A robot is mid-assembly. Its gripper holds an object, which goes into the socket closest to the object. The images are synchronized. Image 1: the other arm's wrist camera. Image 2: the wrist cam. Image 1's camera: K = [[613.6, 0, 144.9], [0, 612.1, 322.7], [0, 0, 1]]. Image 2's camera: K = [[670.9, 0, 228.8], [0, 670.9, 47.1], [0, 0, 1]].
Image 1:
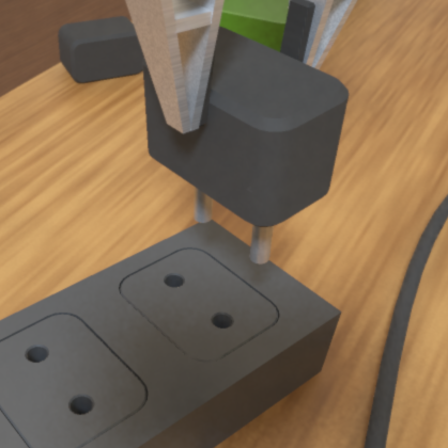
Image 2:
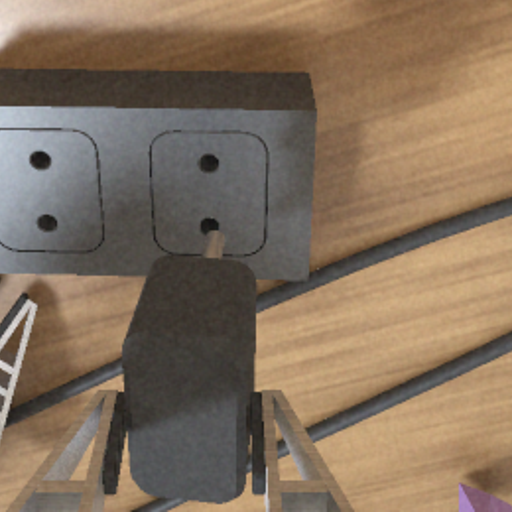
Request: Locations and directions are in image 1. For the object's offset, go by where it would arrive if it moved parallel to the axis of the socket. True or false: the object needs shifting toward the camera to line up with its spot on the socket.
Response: False
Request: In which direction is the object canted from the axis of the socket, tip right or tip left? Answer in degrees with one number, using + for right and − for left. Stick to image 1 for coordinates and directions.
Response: 3.5
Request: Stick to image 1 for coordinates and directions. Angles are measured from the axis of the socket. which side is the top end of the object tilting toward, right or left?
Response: left
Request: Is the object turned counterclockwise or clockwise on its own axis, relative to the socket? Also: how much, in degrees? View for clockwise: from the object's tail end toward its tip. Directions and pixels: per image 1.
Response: 0.0°
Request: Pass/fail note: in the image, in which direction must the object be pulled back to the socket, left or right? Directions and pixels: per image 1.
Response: Left
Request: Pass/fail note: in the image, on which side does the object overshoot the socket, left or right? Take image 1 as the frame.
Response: Right
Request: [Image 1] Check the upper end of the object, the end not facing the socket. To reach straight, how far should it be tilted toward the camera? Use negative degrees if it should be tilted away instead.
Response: -3.2°
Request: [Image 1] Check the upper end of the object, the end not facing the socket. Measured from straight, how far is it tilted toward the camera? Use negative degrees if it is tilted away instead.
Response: 3.2°
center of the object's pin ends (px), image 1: (230, 237)
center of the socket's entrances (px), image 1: (197, 299)
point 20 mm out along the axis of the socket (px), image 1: (203, 239)
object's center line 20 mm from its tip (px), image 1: (234, 165)
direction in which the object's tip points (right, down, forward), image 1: [0.06, 0.65, 0.75]
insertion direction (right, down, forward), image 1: [-0.01, 0.69, 0.72]
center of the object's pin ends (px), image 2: (216, 271)
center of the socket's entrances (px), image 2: (209, 195)
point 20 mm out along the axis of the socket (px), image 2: (203, 244)
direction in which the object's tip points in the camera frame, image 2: [0.12, -0.34, 0.93]
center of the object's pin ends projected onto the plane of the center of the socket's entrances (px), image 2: (220, 214)
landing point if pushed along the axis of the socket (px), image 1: (220, 306)
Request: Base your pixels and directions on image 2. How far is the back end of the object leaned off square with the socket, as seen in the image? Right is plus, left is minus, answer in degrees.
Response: -4.8°
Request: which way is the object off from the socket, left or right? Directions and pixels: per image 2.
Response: right
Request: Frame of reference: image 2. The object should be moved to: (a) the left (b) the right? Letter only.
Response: a
